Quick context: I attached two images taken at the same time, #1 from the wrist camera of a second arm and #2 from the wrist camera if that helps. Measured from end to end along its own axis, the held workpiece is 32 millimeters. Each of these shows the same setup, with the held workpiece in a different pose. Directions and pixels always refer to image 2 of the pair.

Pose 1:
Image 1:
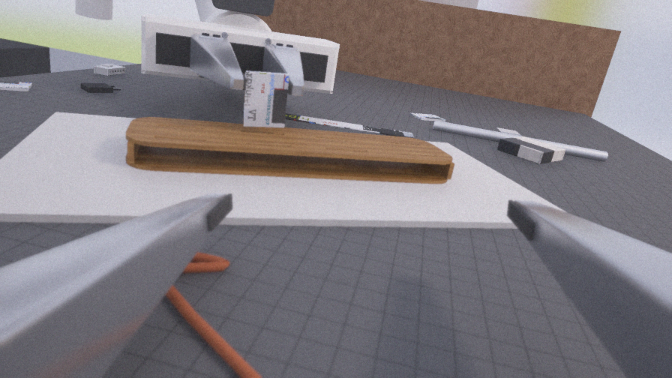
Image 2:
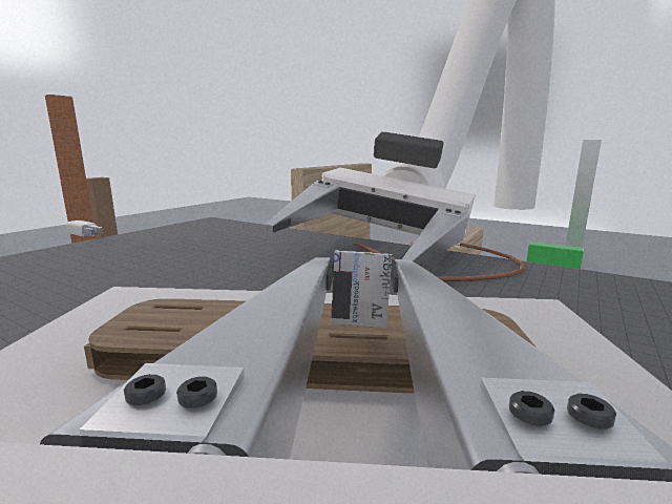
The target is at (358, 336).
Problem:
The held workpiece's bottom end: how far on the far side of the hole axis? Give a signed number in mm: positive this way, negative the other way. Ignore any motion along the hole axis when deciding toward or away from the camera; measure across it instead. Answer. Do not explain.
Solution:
2.0
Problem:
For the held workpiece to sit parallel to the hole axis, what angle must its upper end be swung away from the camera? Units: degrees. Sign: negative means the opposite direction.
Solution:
-6
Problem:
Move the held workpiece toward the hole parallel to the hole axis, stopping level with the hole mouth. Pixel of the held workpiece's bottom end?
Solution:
(358, 334)
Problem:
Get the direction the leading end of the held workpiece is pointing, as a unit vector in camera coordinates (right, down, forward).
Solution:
[-0.05, 0.99, 0.16]

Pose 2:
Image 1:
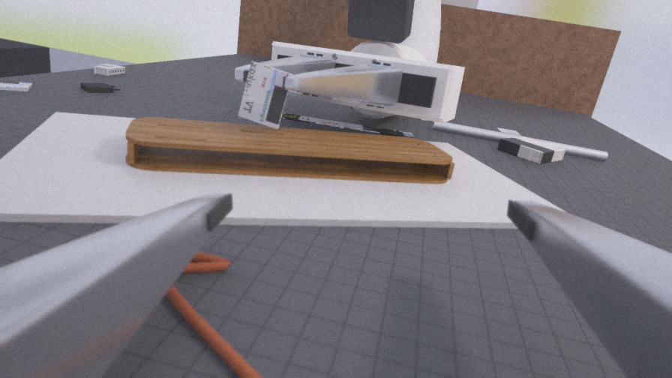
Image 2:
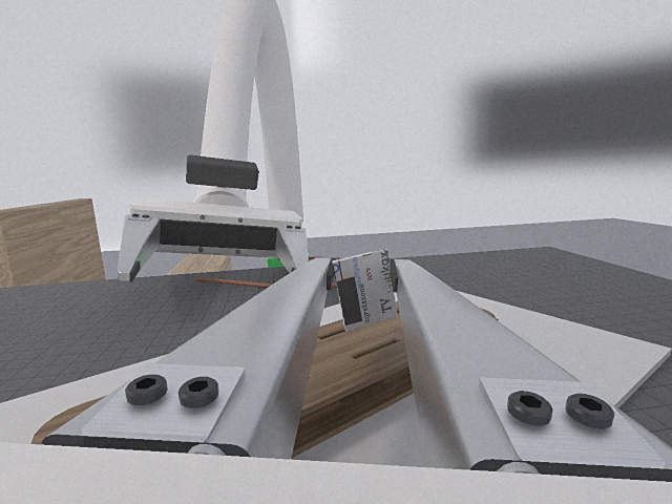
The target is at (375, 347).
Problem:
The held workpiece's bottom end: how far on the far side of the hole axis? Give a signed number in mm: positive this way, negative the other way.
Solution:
8.3
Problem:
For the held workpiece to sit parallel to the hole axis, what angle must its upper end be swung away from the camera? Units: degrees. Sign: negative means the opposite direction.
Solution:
5
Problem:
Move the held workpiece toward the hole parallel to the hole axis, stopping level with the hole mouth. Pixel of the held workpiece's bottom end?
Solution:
(371, 339)
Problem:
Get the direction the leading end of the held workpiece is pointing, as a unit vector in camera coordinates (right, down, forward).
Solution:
[0.17, 0.94, 0.28]

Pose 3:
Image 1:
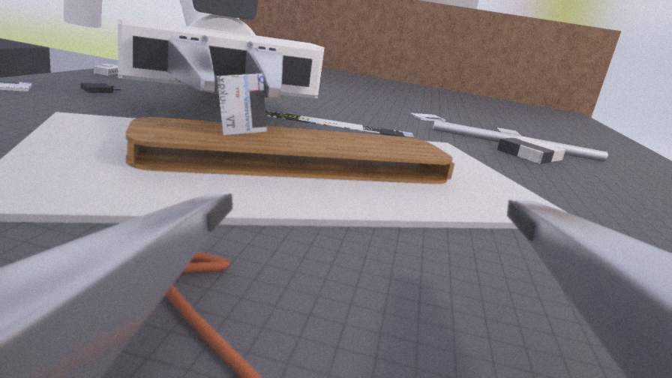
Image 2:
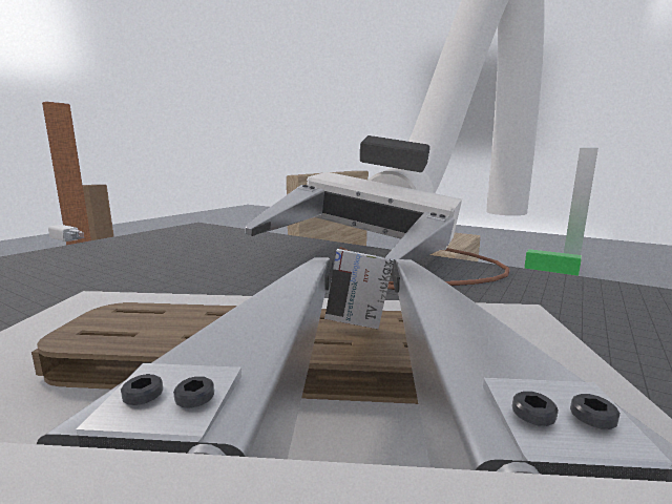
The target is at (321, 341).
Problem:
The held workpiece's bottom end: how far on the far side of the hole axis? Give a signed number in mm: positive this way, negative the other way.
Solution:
12.5
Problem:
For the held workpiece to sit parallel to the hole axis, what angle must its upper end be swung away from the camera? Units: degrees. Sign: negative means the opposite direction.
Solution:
1
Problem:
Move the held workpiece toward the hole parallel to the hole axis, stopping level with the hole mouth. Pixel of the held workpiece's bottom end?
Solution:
(351, 328)
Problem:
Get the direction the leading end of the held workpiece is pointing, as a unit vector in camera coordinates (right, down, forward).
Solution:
[-0.17, 0.95, 0.26]
